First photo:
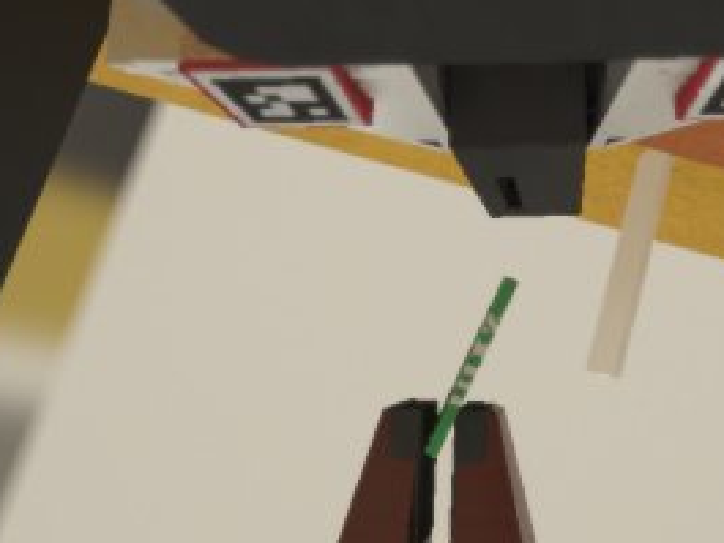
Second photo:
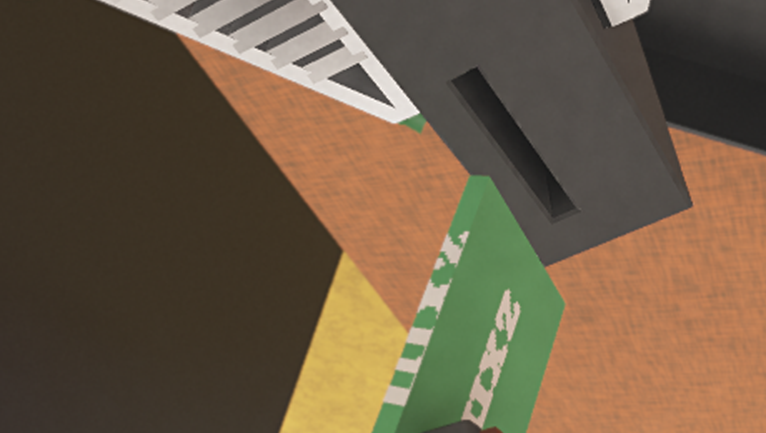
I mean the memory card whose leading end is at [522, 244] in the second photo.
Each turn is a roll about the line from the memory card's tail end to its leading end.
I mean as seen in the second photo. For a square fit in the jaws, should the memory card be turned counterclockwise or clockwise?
counterclockwise
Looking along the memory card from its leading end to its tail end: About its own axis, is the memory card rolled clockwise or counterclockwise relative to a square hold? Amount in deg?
counterclockwise, 9 degrees
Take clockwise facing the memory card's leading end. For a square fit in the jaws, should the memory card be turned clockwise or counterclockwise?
clockwise
